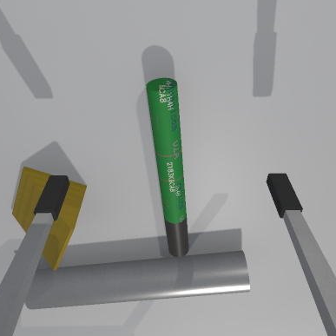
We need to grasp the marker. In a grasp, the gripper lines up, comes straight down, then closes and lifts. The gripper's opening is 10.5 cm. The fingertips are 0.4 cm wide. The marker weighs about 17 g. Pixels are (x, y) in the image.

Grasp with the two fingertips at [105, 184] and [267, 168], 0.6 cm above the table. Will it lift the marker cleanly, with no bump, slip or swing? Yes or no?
Yes
